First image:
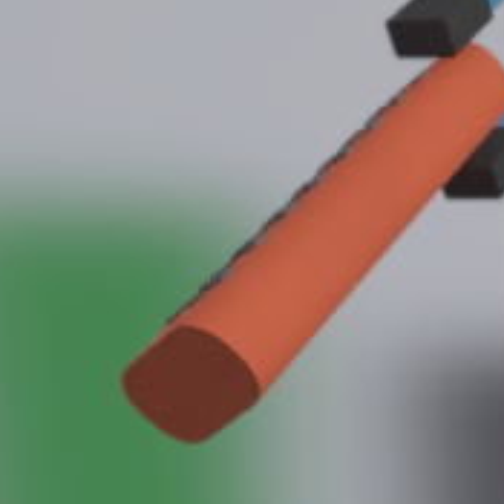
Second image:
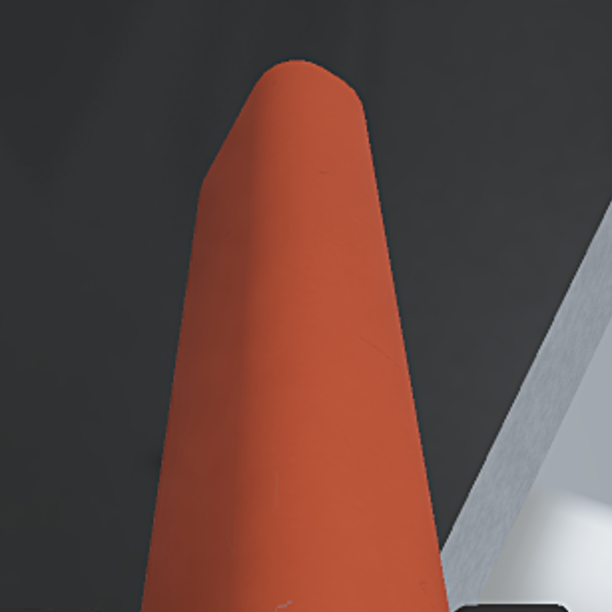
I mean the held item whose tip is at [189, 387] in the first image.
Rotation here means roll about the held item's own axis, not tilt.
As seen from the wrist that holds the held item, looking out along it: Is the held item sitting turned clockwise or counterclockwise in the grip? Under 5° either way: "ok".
clockwise

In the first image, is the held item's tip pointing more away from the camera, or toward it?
toward

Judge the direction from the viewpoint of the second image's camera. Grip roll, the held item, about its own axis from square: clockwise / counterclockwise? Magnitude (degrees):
clockwise, 30°

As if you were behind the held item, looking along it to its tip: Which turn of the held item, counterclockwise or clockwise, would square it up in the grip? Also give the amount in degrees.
counterclockwise, 30°

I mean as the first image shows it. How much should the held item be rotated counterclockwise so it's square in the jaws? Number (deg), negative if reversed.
-30
